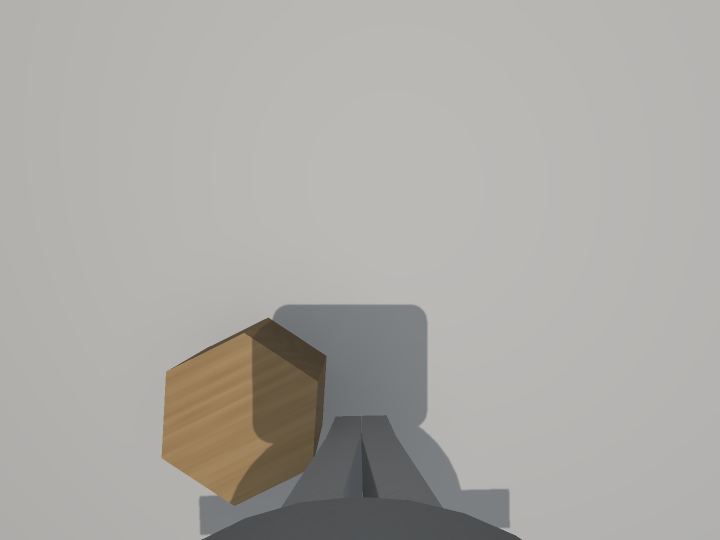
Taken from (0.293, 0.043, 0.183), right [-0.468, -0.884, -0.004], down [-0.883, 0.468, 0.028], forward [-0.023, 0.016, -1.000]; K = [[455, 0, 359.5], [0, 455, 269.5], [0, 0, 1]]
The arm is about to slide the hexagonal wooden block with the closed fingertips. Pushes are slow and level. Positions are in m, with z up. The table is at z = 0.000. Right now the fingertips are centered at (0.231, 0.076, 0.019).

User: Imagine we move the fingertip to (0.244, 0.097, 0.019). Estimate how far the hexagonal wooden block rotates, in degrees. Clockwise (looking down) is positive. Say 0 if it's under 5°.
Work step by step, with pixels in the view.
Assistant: The push goes from (361, 447) to (292, 444).
In the view, it goes mostly left.
The center of mass is at (253, 401).
The push's line passes below the center of mass.
Pushing left, below the center of mass, turns it clockwise.
Answer: 11
